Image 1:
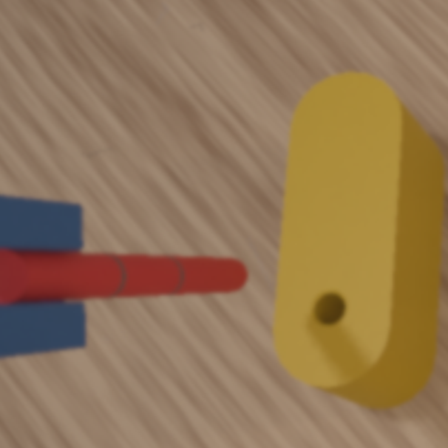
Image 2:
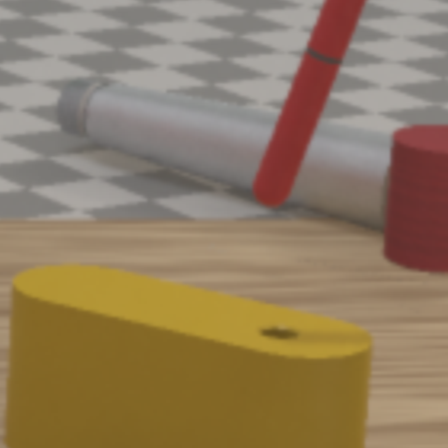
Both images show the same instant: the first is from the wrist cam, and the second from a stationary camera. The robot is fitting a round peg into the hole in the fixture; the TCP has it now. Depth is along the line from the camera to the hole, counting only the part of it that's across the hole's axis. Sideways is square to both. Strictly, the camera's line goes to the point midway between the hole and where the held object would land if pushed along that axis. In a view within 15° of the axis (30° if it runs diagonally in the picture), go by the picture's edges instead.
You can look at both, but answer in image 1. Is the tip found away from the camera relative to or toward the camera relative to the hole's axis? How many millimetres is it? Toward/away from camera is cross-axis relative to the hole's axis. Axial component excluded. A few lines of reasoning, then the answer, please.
Image 1: tip at (236, 275), hole at (328, 308)
Image 2: tip at (265, 204), hole at (278, 331)
Let g be the gap along the axis, d the offset away from image 1's camera, and s the offset downward in image 1
s ≈ 2.6 mm
In image 1 it looks 13.9 mm out along the axis: 0.46 g + 0.89 d - 0.01 s = 13.9
In image 2 it looks 17.4 mm out along the axis: 0.95 g - 0.16 d - 0.25 s = 17.4
Solving: g = 19.9 mm, d = 5.4 mm
Answer: 5.4 mm away

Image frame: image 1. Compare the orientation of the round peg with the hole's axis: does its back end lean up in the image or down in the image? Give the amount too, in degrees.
11° down

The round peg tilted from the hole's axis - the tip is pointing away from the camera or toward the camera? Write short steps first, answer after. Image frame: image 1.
Tip at (236, 275)
50 mm back along its center line: (37, 276)
If it were straight, that would be at (2, 145)
The difference has a component of 85.9 px toward the camera
At about 8.07 px/mm, that's 85.9 / 8.07 = 10.6 mm
Its back end leans asin(10.6 / 50) = 12° that way, so its tip points away from the camera
Answer: Away
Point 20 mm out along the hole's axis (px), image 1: (273, 275)
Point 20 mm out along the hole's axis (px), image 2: (288, 194)
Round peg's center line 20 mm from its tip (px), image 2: (316, 74)
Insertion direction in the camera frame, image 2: [-0.05, 0.96, 0.28]
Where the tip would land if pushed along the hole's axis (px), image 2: (255, 340)
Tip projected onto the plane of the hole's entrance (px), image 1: (294, 307)
